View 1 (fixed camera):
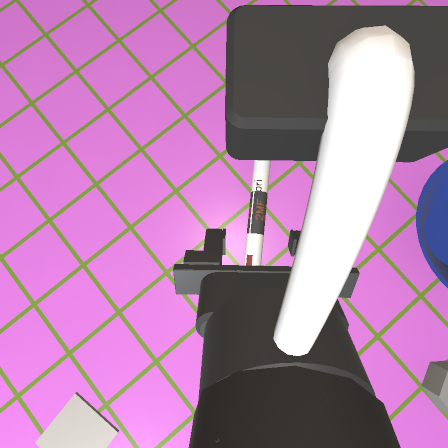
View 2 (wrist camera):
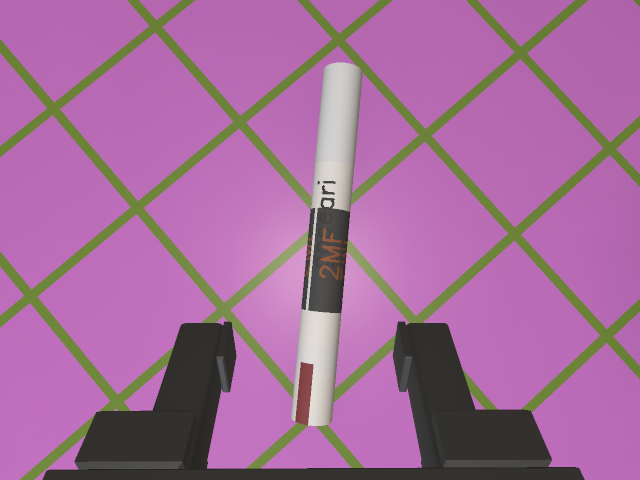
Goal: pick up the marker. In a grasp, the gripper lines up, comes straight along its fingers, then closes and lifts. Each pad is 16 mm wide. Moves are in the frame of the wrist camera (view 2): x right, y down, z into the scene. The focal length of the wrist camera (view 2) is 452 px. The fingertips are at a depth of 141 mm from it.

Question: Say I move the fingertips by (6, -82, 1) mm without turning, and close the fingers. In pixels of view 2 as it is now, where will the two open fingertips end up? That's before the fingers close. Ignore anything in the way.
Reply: (254, 76) and (413, 77)

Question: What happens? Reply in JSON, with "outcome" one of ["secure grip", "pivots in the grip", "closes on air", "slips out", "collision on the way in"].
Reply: {"outcome": "closes on air"}
